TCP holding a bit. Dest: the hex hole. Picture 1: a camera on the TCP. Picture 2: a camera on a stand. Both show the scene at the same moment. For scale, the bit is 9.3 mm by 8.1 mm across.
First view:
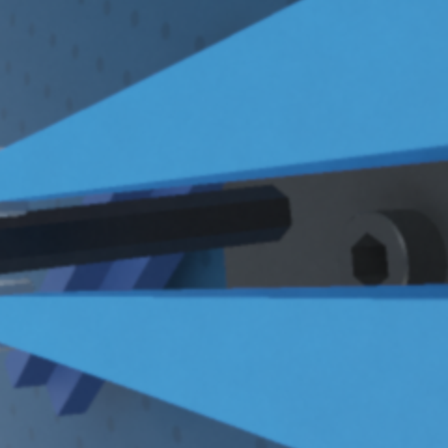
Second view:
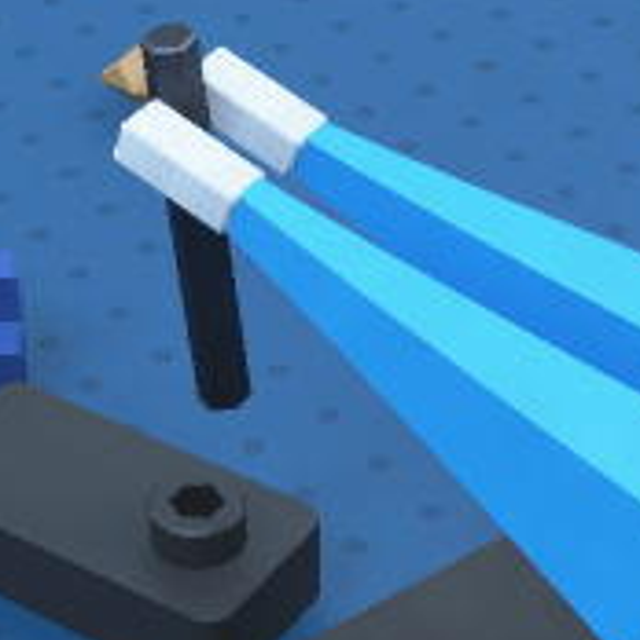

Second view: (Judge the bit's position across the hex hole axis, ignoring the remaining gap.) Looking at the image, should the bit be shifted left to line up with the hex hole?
Yes

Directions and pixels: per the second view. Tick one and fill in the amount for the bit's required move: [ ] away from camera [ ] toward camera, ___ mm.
Toward camera, 7 mm

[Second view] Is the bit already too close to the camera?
No

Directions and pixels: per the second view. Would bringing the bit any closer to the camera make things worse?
No

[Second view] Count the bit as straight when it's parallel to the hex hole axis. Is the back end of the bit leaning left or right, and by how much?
Left, 5°
